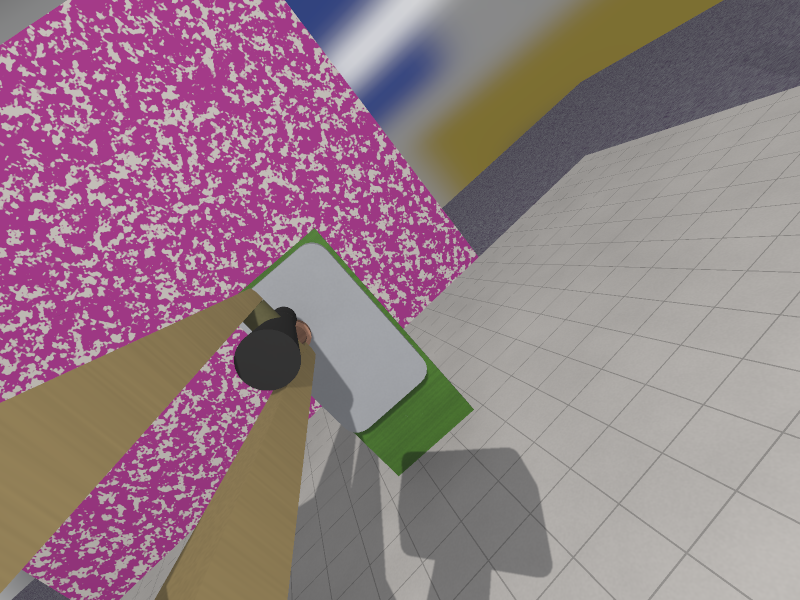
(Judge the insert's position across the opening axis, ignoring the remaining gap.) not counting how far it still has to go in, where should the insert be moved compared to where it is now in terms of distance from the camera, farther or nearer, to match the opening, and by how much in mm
farther, 7.1 mm

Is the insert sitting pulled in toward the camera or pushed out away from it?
Pulled in toward the camera, 7.1 mm.

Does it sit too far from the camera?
No.

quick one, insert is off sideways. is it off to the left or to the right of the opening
to the left

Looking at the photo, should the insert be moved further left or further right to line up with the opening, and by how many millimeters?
Further right, 5.0 mm
